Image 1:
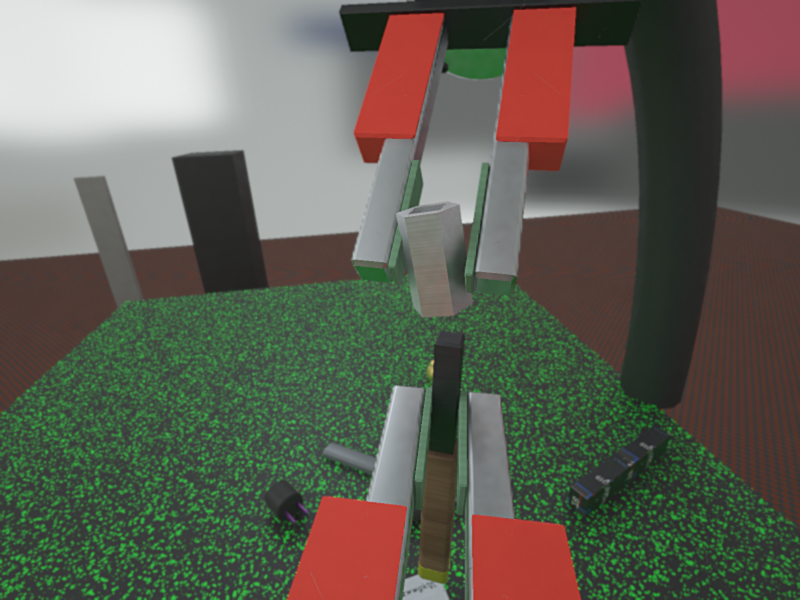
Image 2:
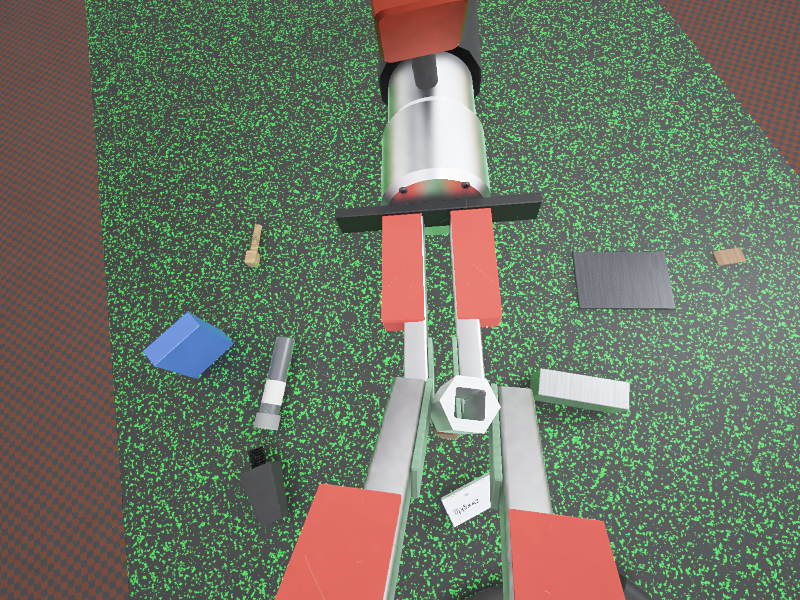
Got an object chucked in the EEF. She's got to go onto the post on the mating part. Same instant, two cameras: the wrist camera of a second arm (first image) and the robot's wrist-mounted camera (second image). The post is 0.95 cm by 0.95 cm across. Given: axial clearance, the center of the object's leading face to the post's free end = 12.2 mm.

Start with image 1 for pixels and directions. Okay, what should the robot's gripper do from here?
Tilt the object's rear end 11.4° right, pivoting on its leading end. Move the object 3.2 mm right and 1.5 mm farther from the camera. Then guide it straight on.
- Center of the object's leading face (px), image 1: [442, 306]
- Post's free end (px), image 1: [450, 337]
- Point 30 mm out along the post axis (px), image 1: [456, 253]
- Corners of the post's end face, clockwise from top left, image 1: [440, 330], [463, 333], [460, 344], [436, 341]
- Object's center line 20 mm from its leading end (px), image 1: [433, 247]
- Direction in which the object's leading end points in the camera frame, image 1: [0.18, 0.92, 0.35]
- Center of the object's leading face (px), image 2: [451, 410]
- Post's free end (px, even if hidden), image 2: [444, 416]
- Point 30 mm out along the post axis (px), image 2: [441, 410]
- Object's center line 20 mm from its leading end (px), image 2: [462, 406]
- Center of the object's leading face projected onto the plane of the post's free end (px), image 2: [451, 412]
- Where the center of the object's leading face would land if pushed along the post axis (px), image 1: [440, 338]
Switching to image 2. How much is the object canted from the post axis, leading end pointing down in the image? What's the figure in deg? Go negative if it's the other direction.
-1.2
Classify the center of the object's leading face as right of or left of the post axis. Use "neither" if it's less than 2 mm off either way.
Right
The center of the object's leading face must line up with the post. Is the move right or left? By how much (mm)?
3.1 mm left
